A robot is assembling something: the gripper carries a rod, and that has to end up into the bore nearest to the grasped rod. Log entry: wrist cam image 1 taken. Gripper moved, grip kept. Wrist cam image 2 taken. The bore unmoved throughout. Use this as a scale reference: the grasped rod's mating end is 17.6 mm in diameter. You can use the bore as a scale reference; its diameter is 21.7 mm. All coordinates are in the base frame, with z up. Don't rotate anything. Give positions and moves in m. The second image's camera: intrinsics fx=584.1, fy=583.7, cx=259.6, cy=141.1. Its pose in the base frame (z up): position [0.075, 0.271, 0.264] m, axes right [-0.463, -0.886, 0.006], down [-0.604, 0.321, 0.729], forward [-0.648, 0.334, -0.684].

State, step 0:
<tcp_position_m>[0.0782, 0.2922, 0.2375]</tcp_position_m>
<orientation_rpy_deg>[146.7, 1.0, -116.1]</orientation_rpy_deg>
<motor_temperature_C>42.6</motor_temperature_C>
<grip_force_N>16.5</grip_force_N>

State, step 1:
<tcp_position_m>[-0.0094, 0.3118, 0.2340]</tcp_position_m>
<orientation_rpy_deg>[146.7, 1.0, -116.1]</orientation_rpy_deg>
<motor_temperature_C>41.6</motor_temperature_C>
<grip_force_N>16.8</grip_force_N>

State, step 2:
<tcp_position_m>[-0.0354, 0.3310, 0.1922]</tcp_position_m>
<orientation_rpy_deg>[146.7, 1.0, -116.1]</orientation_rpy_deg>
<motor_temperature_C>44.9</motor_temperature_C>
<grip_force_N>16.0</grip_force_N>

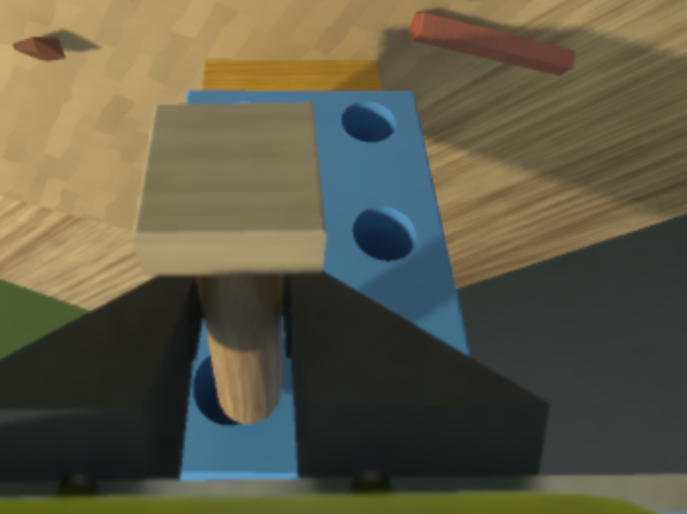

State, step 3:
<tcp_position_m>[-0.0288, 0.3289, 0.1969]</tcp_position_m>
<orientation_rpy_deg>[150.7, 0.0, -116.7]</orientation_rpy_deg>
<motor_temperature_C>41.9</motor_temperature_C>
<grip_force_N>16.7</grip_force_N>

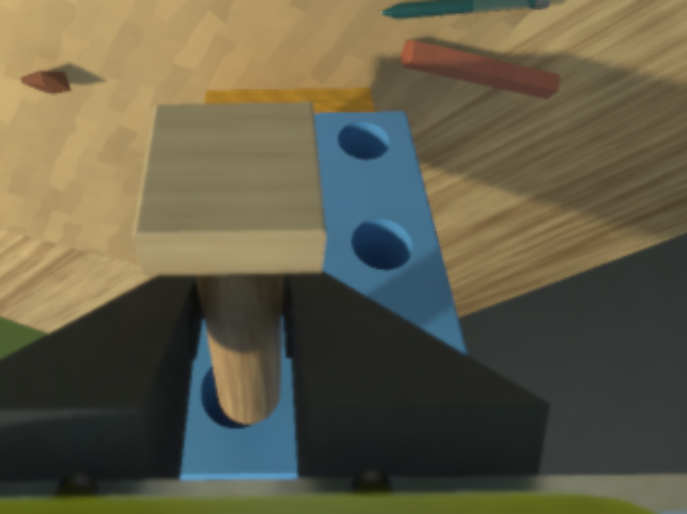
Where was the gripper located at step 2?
[-0.0354, 0.3310, 0.1922]
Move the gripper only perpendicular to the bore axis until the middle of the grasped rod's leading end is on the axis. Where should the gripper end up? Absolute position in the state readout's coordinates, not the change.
[-0.0269, 0.3327, 0.1929]
